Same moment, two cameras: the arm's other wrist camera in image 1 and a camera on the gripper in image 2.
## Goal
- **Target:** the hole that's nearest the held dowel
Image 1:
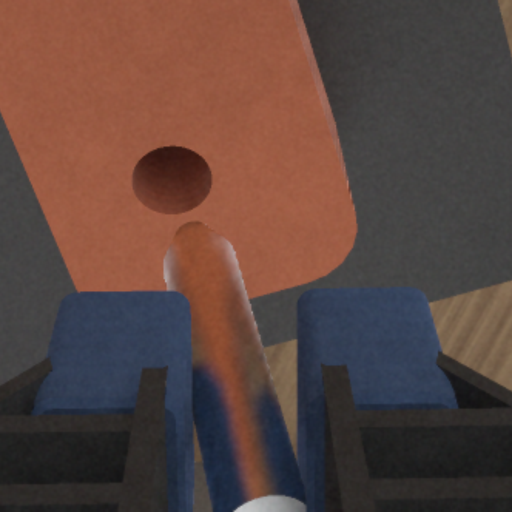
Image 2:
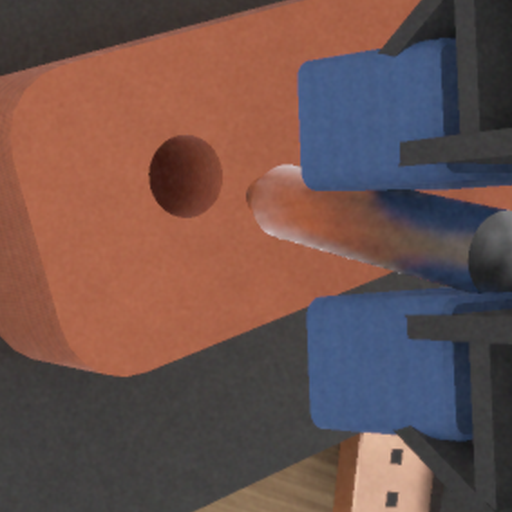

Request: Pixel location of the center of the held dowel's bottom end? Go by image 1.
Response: (192, 236)

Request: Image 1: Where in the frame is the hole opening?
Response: (171, 180)

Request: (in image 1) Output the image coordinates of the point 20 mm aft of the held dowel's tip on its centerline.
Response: (231, 390)

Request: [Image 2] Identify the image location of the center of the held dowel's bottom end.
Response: (262, 195)

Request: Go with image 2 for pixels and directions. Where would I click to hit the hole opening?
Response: (186, 176)

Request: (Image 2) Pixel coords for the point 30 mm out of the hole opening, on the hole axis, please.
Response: (366, 170)

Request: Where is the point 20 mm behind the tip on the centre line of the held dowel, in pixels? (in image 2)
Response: (392, 227)

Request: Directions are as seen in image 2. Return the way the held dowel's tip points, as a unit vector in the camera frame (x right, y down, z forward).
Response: [-0.56, -0.12, 0.82]

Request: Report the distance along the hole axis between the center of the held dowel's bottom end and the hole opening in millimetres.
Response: 11.5 mm

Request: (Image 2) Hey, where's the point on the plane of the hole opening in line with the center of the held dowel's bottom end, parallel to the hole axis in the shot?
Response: (200, 196)

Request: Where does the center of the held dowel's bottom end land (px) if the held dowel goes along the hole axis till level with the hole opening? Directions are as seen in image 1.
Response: (191, 167)

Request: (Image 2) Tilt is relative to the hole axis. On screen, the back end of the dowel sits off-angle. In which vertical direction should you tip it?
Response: Up

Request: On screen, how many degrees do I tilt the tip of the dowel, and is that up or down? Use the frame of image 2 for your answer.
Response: 8°, down

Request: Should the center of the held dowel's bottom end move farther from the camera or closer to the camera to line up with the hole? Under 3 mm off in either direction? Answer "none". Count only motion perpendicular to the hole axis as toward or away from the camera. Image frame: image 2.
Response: none

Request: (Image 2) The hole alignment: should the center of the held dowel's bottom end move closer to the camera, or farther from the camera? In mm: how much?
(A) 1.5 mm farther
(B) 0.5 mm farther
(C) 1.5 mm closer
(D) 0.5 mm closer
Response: C

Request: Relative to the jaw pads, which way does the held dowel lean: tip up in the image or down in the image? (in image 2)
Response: up
